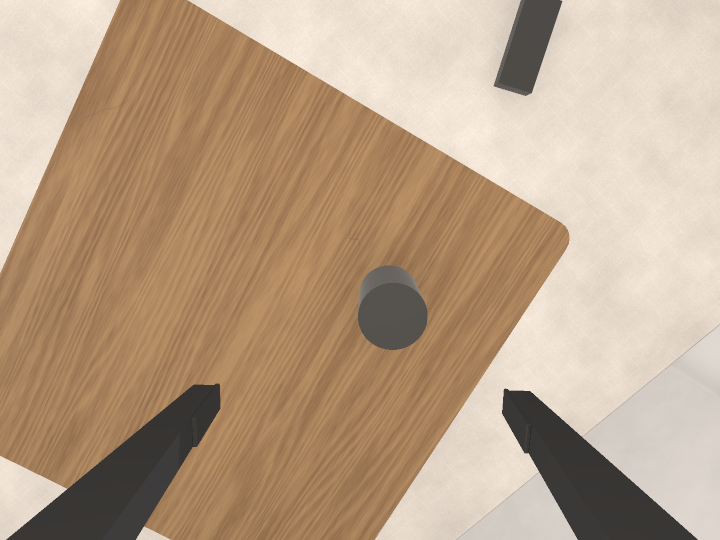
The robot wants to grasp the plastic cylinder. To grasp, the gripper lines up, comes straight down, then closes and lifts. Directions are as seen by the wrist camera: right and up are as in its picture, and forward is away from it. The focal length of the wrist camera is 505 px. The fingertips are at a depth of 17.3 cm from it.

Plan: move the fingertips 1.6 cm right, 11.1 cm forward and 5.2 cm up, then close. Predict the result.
The fingers miss it, and close on air.

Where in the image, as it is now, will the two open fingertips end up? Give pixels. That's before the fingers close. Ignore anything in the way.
(303, 254) and (475, 257)

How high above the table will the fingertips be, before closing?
3.1 cm

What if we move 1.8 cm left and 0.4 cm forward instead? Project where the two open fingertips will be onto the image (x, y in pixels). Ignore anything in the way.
(171, 392) and (446, 398)

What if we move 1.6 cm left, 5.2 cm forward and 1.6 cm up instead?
(216, 330) and (433, 334)
